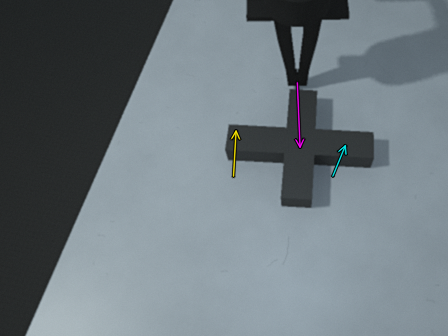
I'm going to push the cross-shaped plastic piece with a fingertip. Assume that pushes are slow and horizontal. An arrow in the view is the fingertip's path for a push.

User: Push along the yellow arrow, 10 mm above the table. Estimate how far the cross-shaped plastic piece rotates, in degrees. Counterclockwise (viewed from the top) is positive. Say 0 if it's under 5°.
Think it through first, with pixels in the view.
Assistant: The push goes from (233, 176) to (236, 131).
In the view, it goes mostly up.
The center of mass is at (300, 146).
The push's line passes left of the center of mass.
Pushing up, left of the center of mass, turns it clockwise.
Answer: -23
